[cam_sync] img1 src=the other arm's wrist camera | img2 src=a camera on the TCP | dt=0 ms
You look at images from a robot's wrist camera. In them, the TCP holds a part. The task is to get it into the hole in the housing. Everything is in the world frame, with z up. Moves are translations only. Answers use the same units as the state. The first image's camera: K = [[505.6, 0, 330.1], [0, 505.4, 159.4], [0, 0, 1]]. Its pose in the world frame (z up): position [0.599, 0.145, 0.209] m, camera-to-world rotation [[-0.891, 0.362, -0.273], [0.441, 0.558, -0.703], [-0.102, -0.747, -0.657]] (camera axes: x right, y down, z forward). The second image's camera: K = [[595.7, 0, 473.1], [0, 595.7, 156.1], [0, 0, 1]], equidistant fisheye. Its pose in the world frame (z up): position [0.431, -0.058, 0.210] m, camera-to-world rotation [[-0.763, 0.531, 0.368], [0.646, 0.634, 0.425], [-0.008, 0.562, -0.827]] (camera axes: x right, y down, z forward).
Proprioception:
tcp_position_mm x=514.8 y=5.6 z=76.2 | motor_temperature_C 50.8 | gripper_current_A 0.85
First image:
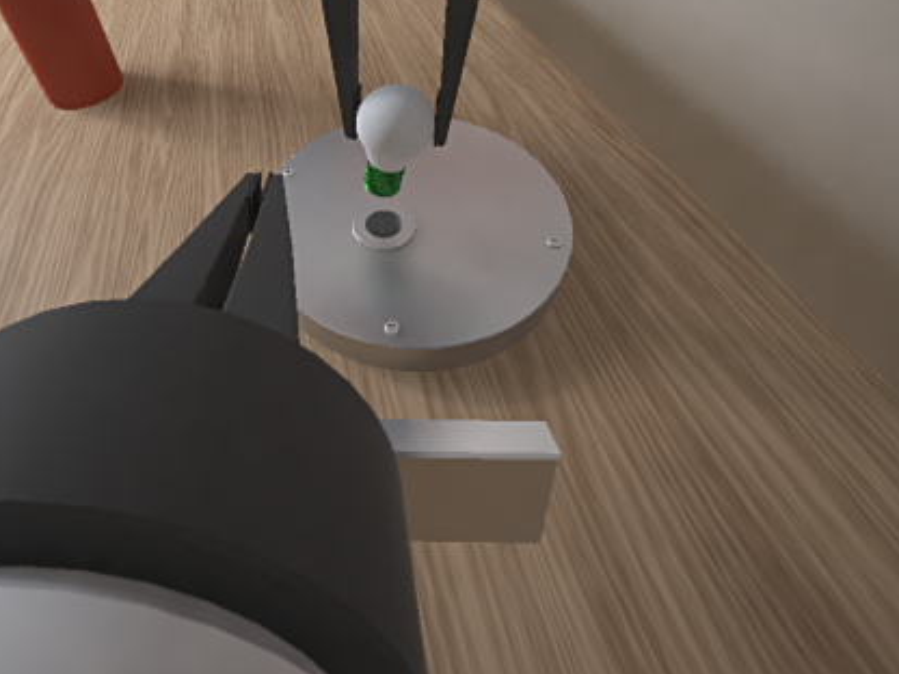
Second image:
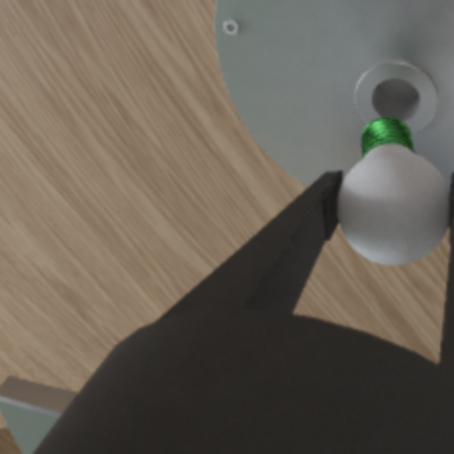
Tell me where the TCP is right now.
x=514.8 y=5.6 z=76.2
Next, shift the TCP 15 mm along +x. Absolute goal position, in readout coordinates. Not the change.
x=529.8 y=5.6 z=76.2
